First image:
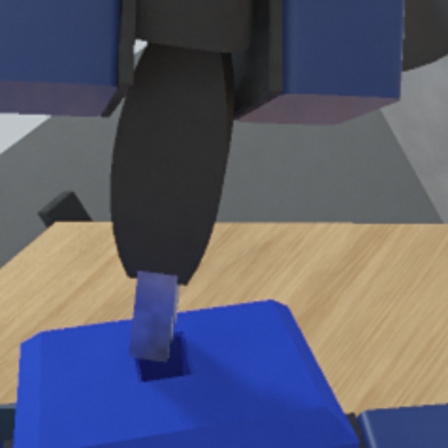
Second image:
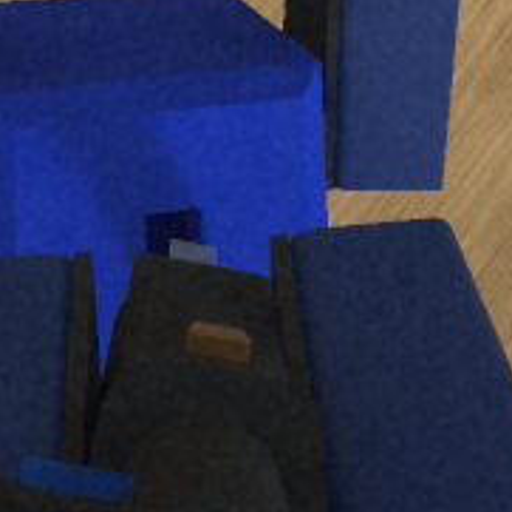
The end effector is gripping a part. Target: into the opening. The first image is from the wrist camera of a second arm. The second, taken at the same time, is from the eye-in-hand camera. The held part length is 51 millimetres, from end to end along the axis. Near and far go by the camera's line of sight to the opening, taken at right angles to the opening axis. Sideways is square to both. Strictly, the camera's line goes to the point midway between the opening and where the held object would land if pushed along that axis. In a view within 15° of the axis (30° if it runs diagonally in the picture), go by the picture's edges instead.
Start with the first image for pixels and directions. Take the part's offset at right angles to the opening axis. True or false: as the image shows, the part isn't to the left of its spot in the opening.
False
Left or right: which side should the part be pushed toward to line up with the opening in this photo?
right
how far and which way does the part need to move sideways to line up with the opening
0.7 mm right
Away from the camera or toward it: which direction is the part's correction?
Toward the camera.
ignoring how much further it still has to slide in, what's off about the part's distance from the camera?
it's too far
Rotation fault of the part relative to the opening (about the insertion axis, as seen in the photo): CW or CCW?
CW
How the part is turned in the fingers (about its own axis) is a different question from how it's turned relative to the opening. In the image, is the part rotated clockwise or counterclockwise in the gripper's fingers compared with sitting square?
clockwise
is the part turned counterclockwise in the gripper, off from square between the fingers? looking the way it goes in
no
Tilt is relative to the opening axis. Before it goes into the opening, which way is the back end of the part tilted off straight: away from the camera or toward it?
The back end is tilted 7.2° toward the camera.
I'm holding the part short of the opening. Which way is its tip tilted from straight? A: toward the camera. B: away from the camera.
B
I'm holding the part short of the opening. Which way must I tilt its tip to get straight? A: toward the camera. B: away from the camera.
A
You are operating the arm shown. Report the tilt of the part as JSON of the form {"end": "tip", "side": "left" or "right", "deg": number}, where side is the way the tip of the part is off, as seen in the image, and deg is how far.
{"end": "tip", "side": "left", "deg": 8.4}
